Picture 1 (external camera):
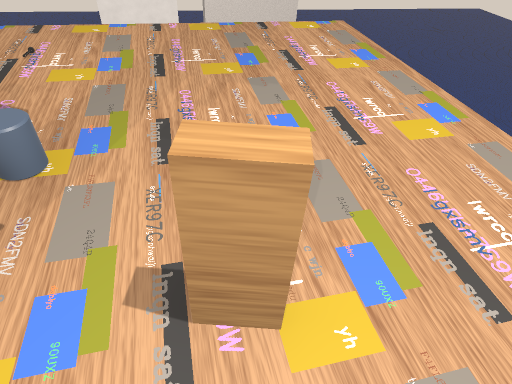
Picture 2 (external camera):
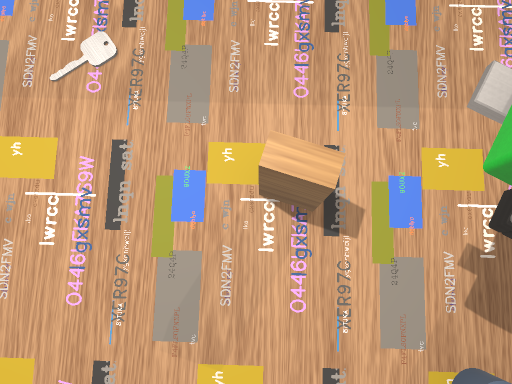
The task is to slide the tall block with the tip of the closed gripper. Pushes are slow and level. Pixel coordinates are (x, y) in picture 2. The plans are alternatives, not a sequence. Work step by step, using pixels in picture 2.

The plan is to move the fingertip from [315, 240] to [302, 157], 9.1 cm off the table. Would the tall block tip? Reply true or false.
Center of mass: [295, 177]
The push is 9.1 cm up, and the edge of the base is 1.2 cm past the center of mass.
Tipping takes table friction over about 0.1, and most tables have more.
Answer: true

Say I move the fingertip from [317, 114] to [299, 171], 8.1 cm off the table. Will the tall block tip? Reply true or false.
Center of mass: [295, 177]
The push is 8.1 cm up, and the edge of the base is 1.1 cm past the center of mass.
Tipping takes table friction over about 0.1, and most tables have more.
Answer: true
